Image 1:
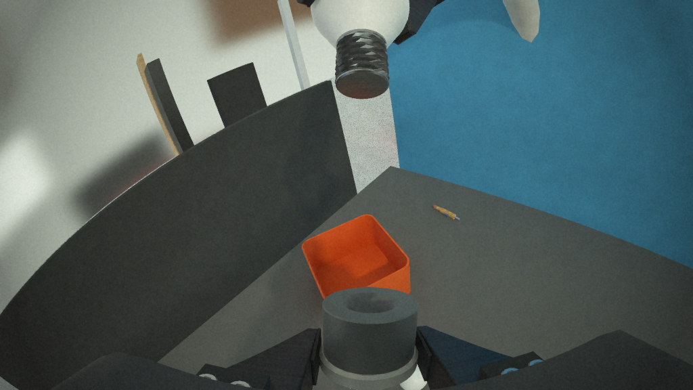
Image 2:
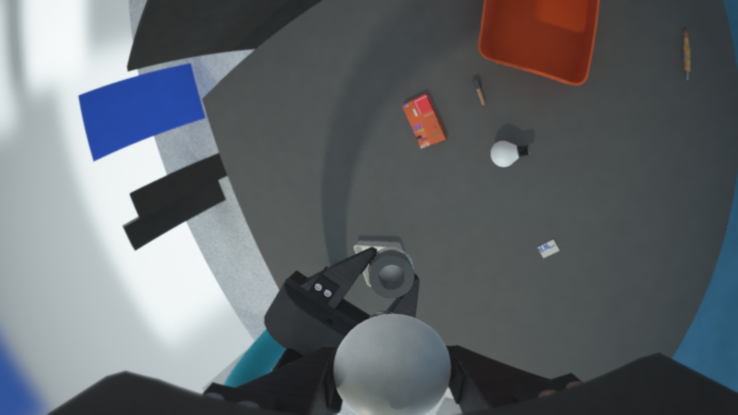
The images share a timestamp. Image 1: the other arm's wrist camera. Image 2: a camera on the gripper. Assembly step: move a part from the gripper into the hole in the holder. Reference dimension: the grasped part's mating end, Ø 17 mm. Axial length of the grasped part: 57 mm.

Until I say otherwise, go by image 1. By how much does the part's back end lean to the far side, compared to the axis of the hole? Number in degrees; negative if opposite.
8
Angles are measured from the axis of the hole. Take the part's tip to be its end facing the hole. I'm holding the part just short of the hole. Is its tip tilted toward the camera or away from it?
Toward the camera.
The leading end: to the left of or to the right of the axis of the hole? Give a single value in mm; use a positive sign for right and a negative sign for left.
-2.6
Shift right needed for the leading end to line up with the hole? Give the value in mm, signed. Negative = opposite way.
2.6
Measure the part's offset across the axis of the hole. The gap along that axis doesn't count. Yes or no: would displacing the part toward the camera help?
No
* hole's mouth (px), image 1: (370, 301)
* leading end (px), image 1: (362, 86)
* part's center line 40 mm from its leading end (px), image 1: (360, 4)
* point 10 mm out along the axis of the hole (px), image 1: (371, 272)
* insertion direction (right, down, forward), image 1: [0.00, 1.00, -0.02]
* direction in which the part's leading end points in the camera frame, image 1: [0.00, 0.99, -0.15]
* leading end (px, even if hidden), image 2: (383, 327)
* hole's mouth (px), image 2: (391, 277)
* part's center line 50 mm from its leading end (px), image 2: (396, 388)
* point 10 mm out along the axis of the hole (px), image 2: (392, 282)
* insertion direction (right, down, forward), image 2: [0.04, -0.06, 1.00]
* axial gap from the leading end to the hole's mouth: 66.7 mm
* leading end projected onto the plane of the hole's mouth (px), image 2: (383, 281)
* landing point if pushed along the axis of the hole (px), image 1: (361, 308)
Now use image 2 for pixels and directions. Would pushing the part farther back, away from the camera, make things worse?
Yes
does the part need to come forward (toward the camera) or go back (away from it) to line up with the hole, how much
forward, 2.6 mm
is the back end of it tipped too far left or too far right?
right
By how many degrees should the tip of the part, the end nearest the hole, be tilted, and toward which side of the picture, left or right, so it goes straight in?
5° to the right
